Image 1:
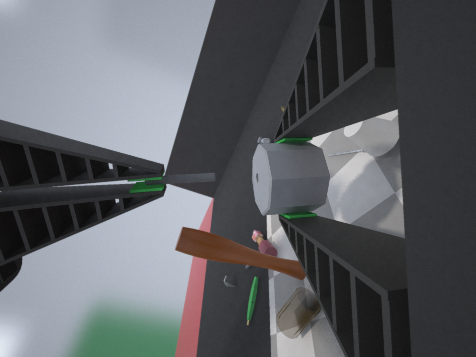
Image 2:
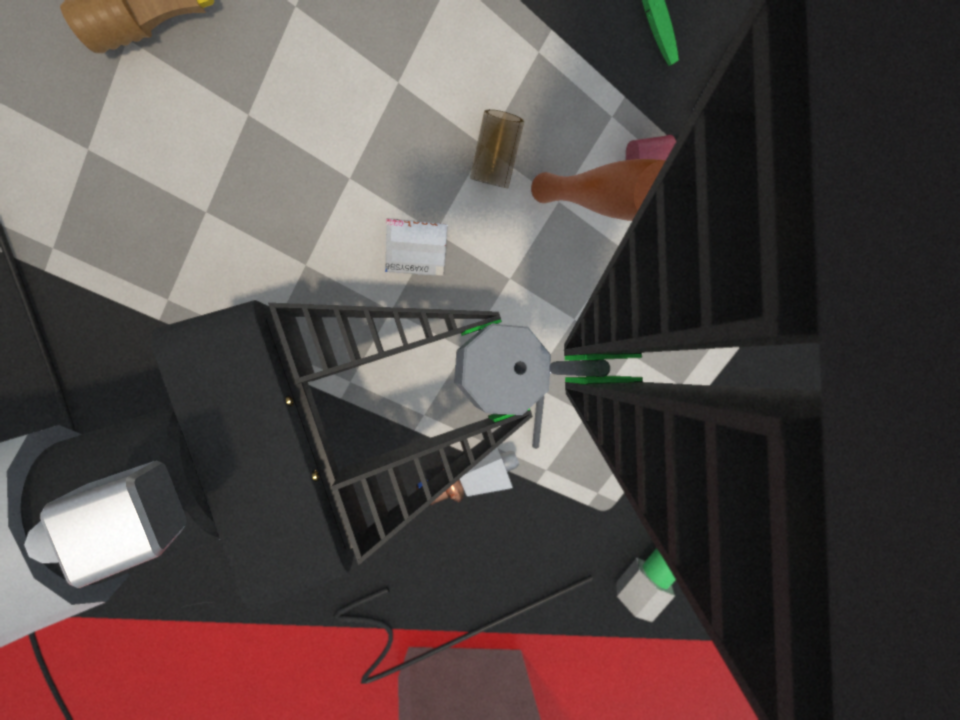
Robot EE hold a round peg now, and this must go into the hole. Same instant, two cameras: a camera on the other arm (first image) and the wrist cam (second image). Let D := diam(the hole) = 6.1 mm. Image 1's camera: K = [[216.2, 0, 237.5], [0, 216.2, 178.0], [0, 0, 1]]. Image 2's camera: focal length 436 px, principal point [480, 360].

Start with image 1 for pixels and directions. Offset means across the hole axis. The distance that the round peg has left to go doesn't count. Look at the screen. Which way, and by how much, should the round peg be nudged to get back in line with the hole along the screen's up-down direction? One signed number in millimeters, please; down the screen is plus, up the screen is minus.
+2 mm
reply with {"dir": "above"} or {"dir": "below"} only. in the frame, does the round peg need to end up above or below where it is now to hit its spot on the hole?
{"dir": "below"}
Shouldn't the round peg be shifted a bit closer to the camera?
Yes
